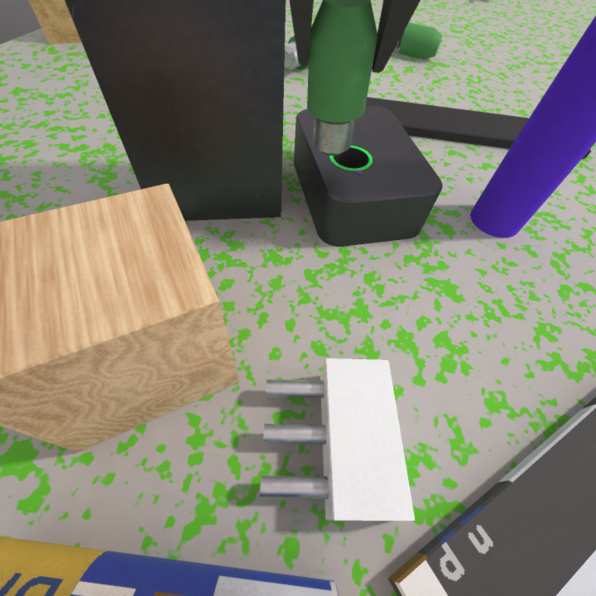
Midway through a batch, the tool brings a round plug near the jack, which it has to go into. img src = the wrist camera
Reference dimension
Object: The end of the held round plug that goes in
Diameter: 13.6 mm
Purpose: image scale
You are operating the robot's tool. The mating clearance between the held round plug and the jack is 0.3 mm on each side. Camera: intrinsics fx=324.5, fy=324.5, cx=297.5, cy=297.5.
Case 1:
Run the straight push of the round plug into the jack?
No. Tilt the round plug's top 3 degrees right, pivoting on its tip. Move the round plug 7.9 mm right and 8.5 mm farther from the camera. Then slide it straight in.
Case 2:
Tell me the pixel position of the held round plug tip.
(331, 148)
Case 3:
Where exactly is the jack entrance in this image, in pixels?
(351, 157)
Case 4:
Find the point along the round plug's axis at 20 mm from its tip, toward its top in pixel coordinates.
(337, 87)
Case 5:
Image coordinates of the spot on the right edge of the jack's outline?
(369, 160)
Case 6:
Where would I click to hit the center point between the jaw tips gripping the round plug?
(340, 66)
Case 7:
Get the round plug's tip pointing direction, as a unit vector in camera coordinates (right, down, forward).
[-0.01, 0.56, 0.83]
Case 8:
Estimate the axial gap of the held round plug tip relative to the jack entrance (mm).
7.6
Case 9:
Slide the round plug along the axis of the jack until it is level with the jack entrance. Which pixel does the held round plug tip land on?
(328, 166)
